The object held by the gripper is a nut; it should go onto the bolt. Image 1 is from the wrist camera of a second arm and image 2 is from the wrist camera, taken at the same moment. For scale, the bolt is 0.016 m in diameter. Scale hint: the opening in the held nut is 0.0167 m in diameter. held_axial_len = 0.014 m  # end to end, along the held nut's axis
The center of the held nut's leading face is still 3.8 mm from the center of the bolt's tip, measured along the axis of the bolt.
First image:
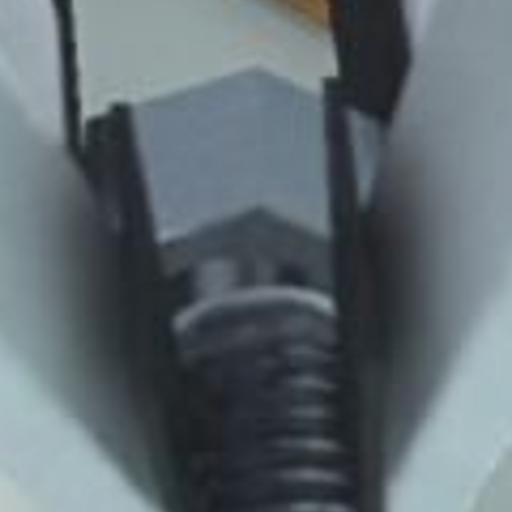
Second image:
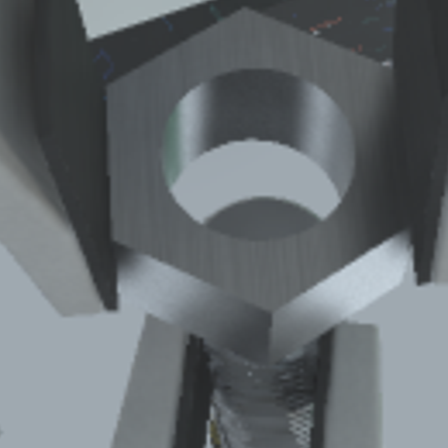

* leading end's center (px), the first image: (240, 317)
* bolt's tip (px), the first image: (255, 336)
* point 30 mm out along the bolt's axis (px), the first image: (219, 30)
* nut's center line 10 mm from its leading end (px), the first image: (235, 216)
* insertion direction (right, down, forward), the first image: [0.09, 0.88, -0.47]
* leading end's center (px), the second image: (254, 219)
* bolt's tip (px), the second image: (263, 269)
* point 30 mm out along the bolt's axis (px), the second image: (247, 132)
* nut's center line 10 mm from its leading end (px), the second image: (256, 170)
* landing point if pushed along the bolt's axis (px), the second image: (255, 234)
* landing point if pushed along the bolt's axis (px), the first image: (244, 359)
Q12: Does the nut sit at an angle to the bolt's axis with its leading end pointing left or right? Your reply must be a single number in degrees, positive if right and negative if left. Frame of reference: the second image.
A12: -4.1
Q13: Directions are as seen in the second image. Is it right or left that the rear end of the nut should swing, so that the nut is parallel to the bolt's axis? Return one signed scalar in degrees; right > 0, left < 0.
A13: -4.1
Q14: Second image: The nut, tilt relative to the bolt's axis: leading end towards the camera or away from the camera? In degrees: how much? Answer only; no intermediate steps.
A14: 2.2° towards
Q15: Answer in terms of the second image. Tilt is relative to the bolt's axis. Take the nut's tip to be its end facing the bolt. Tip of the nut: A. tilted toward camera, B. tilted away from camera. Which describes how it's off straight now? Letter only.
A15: A
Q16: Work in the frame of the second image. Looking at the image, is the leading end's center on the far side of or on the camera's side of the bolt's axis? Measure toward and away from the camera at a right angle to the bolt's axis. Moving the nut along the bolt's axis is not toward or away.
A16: far side
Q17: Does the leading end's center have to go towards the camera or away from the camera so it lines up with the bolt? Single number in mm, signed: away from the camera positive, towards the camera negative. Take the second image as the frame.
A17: -4
